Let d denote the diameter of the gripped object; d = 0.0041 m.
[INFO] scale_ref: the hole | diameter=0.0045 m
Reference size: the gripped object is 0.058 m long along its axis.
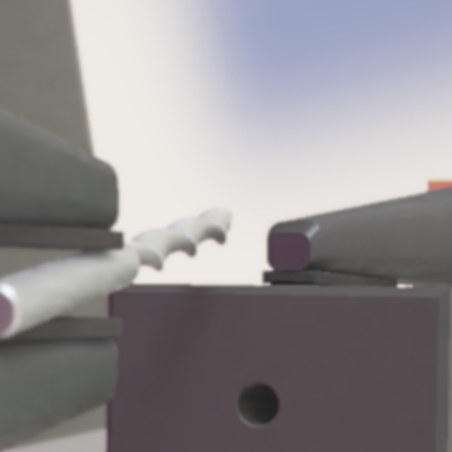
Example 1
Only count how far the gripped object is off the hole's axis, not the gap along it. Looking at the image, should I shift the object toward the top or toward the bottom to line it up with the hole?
Shift it toward the bottom of the image.
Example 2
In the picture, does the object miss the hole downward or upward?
It misses upward in the picture.
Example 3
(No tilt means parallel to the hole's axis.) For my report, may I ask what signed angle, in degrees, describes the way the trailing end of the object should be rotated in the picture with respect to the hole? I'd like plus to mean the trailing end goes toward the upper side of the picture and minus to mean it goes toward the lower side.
+9°
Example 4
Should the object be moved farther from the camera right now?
No
